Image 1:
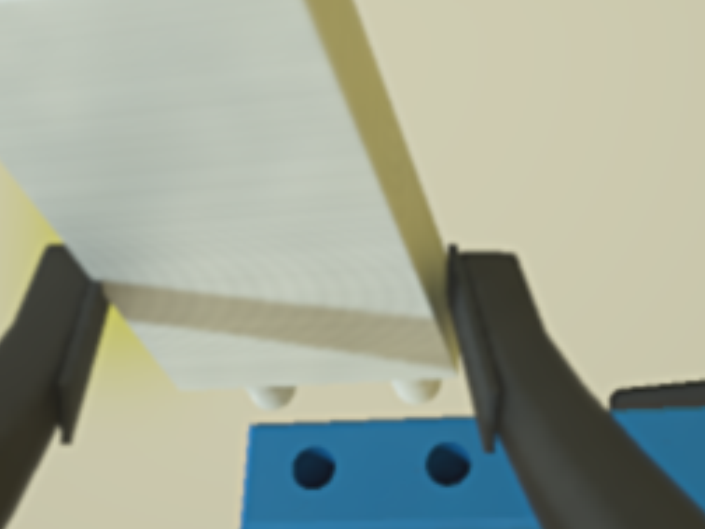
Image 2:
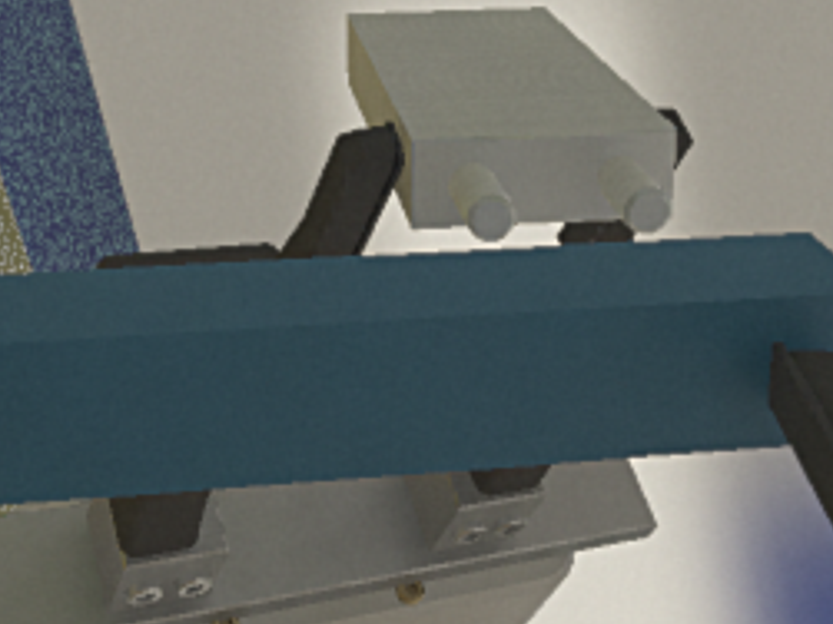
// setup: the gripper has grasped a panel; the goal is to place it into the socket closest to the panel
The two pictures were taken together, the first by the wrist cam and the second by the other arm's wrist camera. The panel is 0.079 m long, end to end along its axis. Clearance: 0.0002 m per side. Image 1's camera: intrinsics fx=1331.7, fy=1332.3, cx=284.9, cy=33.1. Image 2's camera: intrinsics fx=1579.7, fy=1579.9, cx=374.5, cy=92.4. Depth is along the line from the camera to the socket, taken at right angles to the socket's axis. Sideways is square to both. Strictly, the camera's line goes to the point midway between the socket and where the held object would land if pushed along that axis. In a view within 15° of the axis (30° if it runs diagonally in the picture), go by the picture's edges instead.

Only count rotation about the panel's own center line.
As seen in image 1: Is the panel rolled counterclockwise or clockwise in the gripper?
clockwise
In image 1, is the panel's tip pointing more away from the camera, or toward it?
away
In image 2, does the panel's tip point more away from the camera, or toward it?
toward
